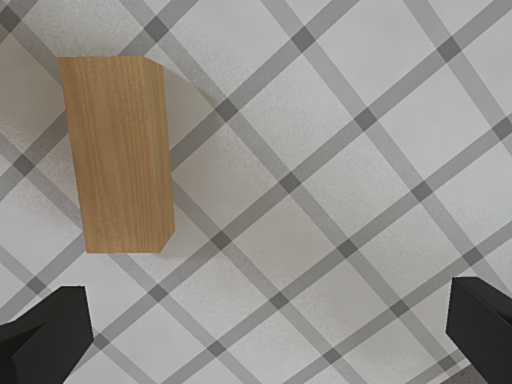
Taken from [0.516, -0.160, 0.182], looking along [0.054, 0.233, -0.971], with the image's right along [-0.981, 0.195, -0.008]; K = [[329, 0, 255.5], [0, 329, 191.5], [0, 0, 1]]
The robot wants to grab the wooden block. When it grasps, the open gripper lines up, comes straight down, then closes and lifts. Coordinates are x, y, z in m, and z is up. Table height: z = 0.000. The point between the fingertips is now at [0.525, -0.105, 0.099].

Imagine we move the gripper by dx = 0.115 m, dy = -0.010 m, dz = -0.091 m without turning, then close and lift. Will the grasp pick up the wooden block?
No.
